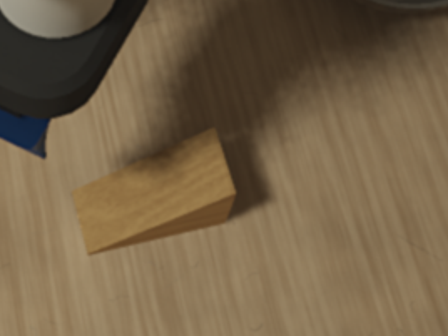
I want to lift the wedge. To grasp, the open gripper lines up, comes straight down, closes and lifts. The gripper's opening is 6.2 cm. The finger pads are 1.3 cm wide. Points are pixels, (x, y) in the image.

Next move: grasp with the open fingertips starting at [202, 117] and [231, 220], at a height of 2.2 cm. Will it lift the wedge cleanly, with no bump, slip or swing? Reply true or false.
true
